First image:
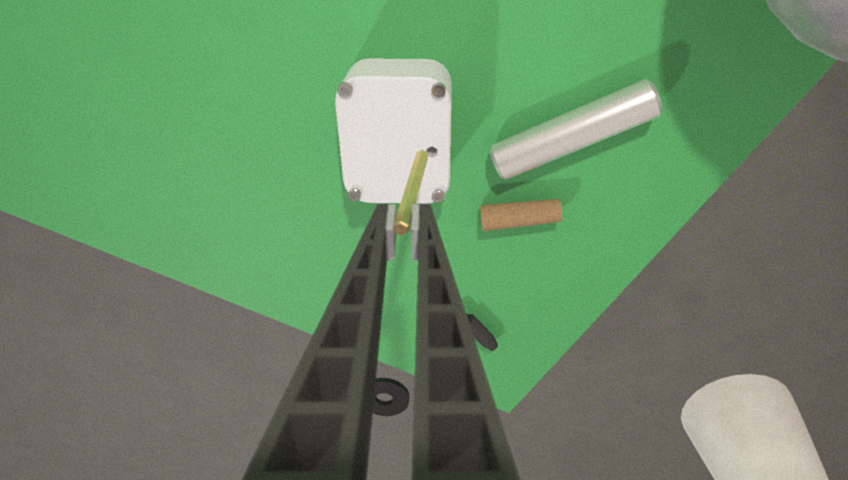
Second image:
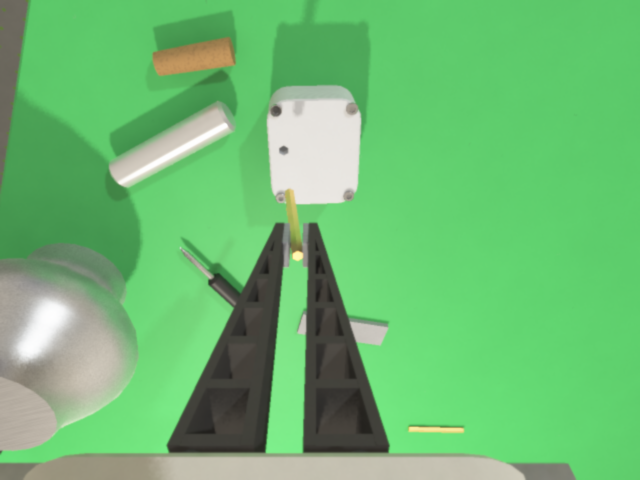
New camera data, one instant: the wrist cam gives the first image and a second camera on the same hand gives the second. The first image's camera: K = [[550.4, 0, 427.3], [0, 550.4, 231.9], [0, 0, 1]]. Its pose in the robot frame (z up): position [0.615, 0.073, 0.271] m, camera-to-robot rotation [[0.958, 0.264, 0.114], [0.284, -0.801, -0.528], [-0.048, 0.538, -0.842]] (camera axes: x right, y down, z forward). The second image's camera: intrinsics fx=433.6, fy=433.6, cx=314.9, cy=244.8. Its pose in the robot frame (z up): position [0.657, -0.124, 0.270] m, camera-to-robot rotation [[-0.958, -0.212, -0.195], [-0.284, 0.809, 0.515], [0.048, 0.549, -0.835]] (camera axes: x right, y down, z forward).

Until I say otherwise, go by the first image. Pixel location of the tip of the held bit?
(422, 155)
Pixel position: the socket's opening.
(432, 152)
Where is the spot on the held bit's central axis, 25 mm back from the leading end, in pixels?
(414, 181)
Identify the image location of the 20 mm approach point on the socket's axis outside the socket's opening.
(430, 170)
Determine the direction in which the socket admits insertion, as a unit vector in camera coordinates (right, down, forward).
[0.05, -0.54, 0.84]
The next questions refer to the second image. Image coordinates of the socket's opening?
(283, 150)
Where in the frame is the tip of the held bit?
(289, 192)
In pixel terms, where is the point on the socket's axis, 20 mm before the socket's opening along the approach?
(283, 164)
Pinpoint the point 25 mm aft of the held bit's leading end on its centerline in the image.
(292, 215)
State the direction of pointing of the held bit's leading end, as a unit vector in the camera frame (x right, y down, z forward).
[-0.11, -0.55, 0.83]
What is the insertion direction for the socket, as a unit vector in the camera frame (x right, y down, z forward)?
[-0.05, -0.55, 0.83]
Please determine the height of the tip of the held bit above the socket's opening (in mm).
30.0
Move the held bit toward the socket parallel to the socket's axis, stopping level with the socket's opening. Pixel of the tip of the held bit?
(289, 169)
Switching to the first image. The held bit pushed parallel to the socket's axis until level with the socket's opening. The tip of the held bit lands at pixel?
(425, 127)
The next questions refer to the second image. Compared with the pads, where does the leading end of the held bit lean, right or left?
left
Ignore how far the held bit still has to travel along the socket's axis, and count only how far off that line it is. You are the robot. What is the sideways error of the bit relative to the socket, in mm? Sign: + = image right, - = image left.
+3.5 mm
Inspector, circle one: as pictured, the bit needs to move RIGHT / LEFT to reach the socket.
Left
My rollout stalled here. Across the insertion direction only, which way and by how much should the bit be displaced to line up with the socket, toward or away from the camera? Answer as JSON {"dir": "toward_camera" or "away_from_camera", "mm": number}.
{"dir": "toward_camera", "mm": 11.9}
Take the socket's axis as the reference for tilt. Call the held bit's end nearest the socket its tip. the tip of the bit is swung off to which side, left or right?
left
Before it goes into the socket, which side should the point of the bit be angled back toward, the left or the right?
It should be angled back toward the right.
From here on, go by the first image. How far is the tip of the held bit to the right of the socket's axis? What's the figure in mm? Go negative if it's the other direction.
-4.1
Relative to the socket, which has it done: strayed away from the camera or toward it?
toward
